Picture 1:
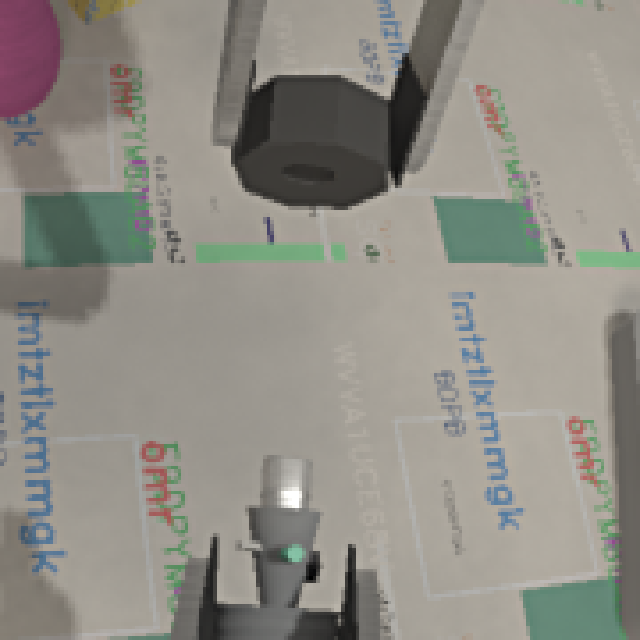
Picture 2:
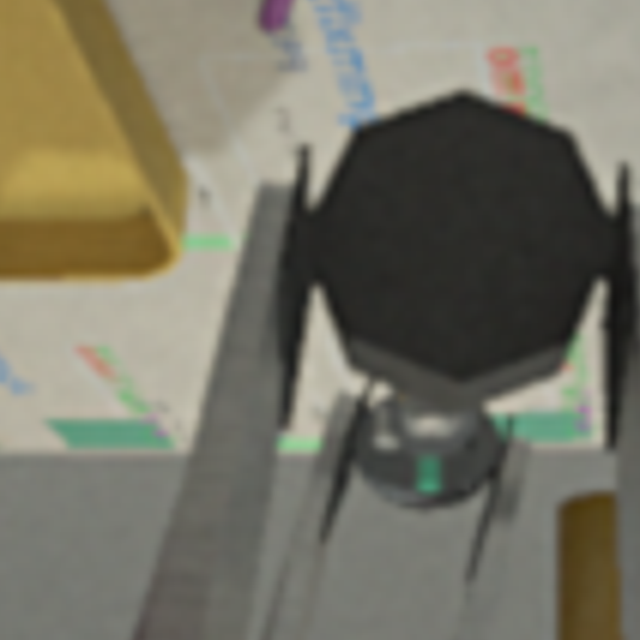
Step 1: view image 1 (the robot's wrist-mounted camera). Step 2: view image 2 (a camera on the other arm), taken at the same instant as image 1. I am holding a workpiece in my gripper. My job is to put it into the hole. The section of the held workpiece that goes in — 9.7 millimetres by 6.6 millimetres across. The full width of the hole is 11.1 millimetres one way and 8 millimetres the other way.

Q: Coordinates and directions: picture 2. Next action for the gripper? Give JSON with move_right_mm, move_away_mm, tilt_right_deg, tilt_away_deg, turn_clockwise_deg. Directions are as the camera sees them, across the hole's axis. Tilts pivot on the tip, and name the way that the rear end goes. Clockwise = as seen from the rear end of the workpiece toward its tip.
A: {"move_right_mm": 0.1, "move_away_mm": 0.0, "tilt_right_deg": 0, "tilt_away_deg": 0, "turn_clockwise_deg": 0}

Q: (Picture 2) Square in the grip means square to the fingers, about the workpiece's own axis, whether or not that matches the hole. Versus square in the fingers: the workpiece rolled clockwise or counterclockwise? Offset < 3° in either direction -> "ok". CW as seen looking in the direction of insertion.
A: Clockwise
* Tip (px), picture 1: [287, 459]
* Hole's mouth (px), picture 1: [309, 174]
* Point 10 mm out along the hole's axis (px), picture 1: [306, 217]
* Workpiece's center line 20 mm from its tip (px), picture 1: [281, 562]
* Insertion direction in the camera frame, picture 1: [0.06, -0.98, 0.17]
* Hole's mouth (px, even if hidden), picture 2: [448, 286]
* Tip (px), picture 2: [432, 402]
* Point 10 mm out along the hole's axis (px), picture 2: [445, 310]
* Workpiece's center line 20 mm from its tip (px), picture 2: [429, 429]
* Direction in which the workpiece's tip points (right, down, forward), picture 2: [0.05, -0.43, -0.90]
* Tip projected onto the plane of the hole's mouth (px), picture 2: [447, 286]
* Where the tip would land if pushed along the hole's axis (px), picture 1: [308, 174]
